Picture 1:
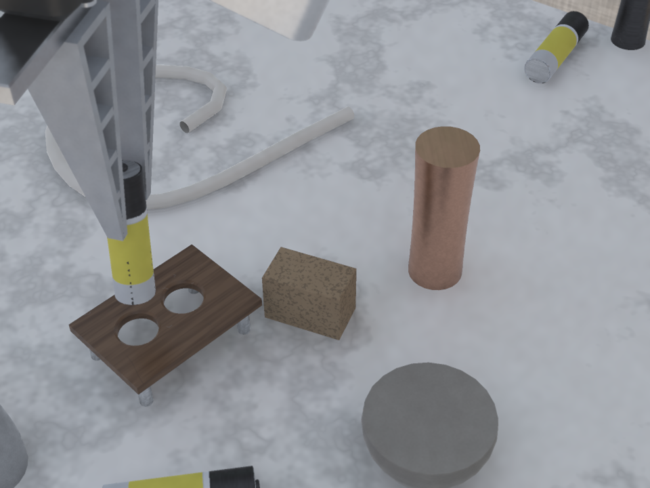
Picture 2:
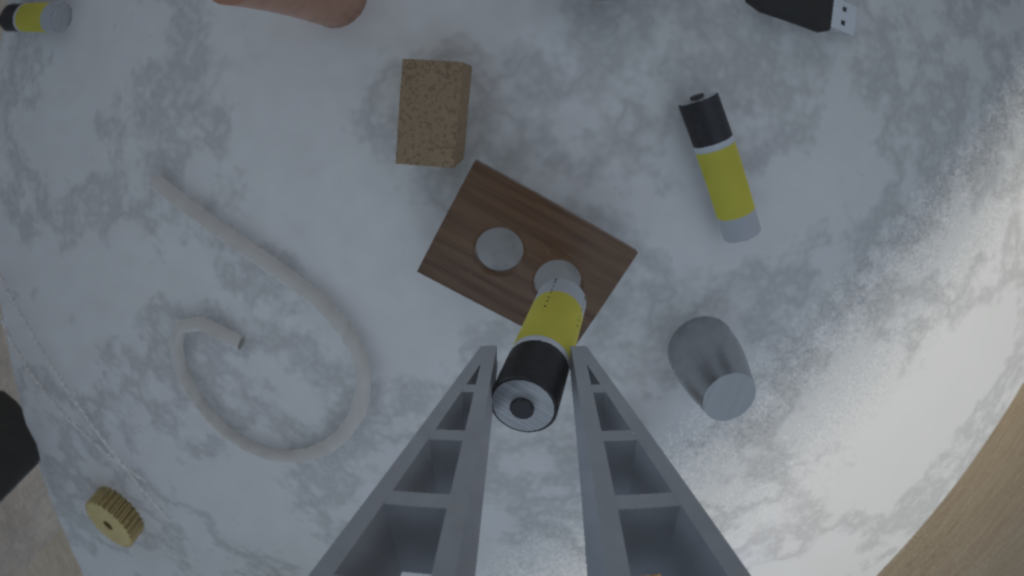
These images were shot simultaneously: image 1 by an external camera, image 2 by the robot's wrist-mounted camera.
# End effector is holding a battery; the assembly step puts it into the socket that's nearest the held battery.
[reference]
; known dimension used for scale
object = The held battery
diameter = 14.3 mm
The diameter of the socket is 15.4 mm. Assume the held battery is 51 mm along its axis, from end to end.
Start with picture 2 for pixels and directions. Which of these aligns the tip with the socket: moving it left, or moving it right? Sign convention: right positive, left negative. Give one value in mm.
0

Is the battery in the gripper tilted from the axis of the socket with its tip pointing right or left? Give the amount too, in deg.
right, 11.9°

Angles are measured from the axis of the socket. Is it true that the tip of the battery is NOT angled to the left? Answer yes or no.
yes

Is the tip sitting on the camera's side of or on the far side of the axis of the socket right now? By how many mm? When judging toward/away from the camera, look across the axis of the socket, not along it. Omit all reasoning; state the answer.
camera's side, 2 mm

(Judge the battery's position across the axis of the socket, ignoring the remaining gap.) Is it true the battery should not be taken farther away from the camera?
No
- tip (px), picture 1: [135, 293]
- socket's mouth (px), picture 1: [137, 327]
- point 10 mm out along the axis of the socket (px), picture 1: [133, 309]
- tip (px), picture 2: [561, 301]
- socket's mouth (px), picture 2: [557, 283]
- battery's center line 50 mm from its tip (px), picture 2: [522, 406]
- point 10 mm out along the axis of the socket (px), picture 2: [559, 295]
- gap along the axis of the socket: 19 mm
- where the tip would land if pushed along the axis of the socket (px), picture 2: [558, 277]
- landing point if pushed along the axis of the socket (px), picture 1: [142, 329]
